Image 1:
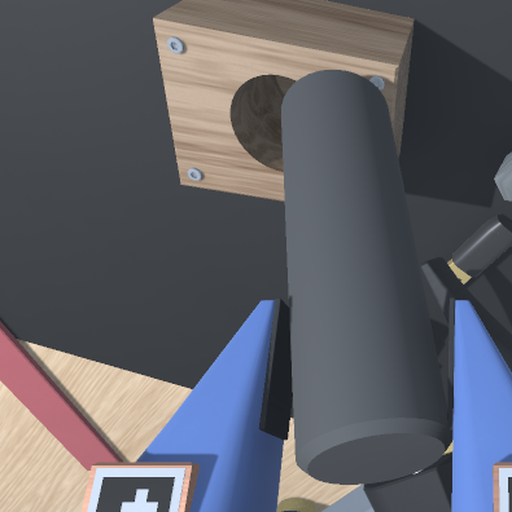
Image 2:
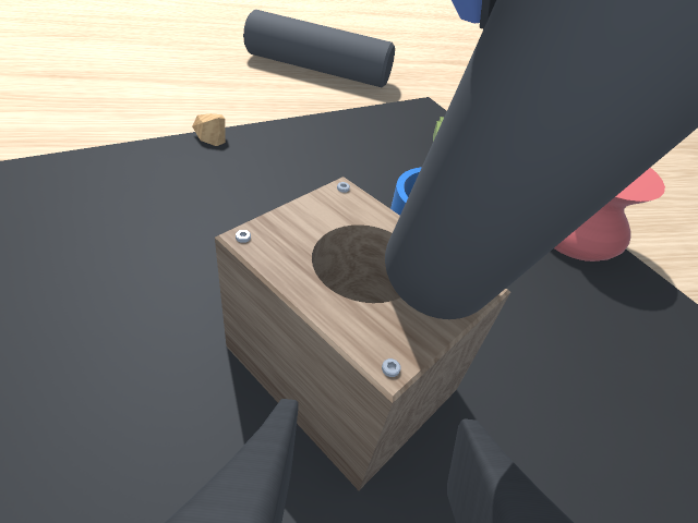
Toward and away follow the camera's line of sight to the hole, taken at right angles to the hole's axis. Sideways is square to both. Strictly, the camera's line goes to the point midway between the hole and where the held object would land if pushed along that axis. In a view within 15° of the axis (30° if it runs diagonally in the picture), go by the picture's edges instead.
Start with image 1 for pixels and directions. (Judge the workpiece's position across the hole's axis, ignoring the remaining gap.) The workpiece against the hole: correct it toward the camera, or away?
away

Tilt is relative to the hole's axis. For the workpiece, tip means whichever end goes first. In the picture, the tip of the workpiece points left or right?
left

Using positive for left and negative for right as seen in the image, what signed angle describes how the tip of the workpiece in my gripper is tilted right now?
20°

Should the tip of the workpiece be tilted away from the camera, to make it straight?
Yes

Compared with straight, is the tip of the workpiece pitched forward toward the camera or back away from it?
The tip is pitched forward toward the camera.

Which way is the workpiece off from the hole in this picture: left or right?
right

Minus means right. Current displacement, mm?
-10.6 mm
